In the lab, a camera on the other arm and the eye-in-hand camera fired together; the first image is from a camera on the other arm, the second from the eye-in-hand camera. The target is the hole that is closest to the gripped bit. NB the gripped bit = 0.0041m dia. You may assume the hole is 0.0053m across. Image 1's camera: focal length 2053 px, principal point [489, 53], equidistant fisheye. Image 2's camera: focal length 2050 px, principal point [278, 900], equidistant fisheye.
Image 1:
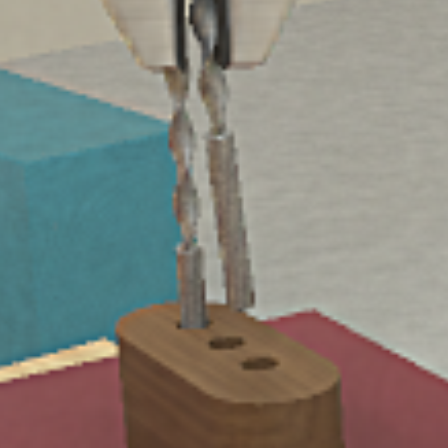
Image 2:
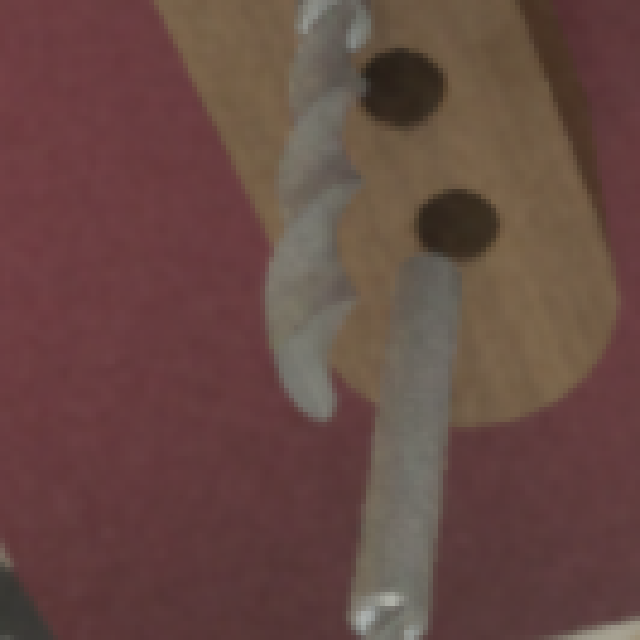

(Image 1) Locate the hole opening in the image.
[259, 363]
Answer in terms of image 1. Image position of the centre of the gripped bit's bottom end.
[241, 306]
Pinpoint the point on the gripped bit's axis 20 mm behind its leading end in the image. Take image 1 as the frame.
[224, 180]
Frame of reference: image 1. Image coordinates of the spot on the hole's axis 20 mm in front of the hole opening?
[251, 230]
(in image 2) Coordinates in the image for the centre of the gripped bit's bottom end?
[429, 275]
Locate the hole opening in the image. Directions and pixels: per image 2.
[458, 227]
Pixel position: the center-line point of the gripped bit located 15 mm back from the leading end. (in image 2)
[408, 452]
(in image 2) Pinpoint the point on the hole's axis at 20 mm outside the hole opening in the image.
[463, 408]
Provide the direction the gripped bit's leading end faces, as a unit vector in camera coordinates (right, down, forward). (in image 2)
[0.13, -0.84, 0.52]
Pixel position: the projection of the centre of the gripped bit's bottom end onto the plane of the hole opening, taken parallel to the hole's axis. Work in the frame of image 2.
[428, 206]
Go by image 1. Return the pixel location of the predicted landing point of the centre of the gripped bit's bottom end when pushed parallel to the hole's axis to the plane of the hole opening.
[245, 360]
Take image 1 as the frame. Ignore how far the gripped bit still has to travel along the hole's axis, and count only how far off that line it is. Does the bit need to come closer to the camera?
Yes.
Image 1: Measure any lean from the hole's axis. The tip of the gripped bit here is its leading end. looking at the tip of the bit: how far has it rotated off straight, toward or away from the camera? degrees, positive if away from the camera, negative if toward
+9°
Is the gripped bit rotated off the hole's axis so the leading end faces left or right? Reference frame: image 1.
right
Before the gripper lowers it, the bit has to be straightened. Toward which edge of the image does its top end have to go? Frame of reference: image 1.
Right
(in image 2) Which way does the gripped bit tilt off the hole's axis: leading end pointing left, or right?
right
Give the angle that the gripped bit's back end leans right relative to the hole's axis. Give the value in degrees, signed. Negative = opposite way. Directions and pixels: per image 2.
-5
